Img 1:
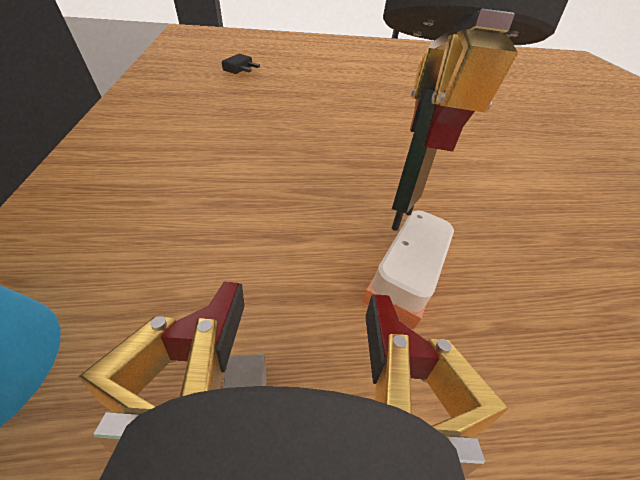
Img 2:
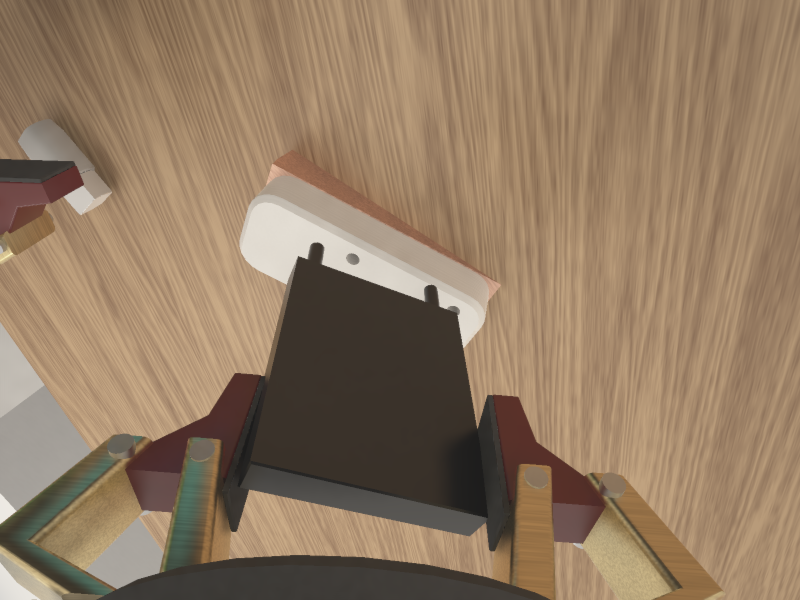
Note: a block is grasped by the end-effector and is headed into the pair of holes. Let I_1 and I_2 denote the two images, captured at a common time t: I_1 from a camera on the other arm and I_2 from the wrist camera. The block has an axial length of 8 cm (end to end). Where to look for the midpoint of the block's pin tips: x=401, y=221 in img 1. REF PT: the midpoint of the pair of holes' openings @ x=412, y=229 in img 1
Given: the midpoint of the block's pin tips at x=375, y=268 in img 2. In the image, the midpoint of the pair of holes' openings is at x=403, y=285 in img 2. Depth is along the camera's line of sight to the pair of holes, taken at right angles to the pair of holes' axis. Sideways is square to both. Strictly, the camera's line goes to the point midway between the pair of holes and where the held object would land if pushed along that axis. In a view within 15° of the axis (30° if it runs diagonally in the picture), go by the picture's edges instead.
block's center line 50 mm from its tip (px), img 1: x=425, y=147
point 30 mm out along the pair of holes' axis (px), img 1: x=429, y=194
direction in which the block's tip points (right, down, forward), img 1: [-0.17, 0.89, 0.43]
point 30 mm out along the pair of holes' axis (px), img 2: x=381, y=344
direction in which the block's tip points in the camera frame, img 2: [-0.02, -0.63, 0.77]
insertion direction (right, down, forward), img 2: [0.23, -0.62, 0.75]
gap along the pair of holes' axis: 9.5 mm
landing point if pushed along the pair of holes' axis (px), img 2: x=383, y=252
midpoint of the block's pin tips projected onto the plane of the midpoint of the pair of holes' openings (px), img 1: x=397, y=232
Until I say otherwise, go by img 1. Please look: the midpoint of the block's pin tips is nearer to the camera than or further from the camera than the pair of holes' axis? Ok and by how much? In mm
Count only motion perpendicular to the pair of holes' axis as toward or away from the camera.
nearer, 11.2 mm
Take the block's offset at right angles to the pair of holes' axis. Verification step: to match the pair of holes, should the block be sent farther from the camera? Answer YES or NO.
YES
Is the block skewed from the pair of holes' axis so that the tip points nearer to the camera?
yes
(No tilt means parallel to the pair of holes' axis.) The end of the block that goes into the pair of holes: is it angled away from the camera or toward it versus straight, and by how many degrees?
Toward the camera, 14°
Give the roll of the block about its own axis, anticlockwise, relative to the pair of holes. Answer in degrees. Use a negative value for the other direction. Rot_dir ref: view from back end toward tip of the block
-1
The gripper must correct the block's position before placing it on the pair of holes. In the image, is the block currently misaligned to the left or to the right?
To the left
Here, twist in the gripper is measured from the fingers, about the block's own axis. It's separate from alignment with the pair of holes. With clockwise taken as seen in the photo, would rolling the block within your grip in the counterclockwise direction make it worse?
No
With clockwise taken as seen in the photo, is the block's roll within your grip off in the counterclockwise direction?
No
